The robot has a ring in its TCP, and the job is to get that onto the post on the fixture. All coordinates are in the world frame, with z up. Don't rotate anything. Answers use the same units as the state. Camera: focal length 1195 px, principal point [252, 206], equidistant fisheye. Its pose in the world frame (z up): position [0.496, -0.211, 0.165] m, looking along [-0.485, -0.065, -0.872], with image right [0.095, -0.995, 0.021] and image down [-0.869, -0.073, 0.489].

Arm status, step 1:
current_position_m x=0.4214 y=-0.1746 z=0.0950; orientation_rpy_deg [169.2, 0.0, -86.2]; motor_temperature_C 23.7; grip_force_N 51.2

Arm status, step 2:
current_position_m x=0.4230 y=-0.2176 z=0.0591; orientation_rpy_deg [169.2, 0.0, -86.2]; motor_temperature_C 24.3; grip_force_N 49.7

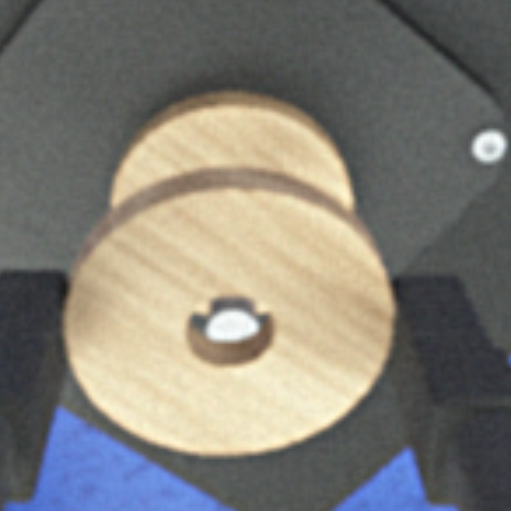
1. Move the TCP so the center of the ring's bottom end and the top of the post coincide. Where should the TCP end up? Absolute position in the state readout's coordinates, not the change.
x=0.4105 y=-0.2193 z=0.0464
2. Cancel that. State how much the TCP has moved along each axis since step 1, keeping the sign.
x=0.0016 y=-0.0430 z=-0.0359
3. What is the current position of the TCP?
x=0.4230 y=-0.2176 z=0.0591
